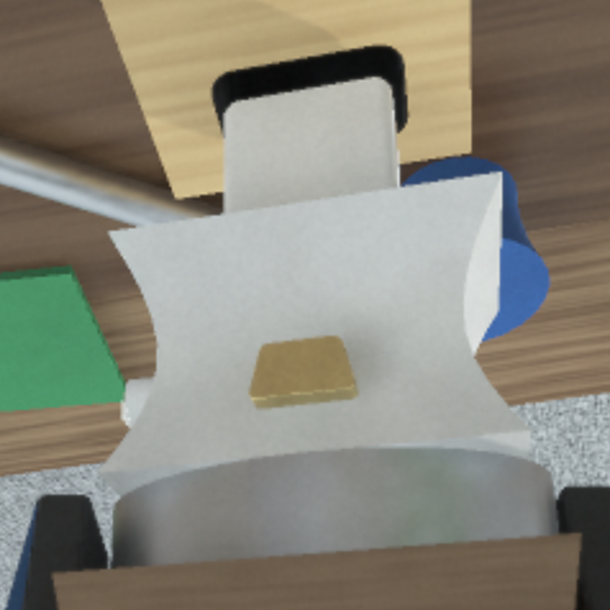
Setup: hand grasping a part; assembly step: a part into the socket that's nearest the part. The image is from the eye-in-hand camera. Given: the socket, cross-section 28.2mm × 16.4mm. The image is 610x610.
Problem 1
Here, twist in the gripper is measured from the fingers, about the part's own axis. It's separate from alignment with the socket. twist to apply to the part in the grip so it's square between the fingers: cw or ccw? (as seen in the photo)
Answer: cw
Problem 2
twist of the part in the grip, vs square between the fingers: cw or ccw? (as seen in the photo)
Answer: ccw
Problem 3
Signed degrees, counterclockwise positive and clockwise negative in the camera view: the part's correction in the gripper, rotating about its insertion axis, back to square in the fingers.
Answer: -10°
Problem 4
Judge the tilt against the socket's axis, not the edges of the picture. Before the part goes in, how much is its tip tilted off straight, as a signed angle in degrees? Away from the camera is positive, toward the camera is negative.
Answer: -7°
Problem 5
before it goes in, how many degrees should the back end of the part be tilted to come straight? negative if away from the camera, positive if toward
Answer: +7°
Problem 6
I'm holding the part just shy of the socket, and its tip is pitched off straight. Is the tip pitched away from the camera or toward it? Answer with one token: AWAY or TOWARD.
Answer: TOWARD
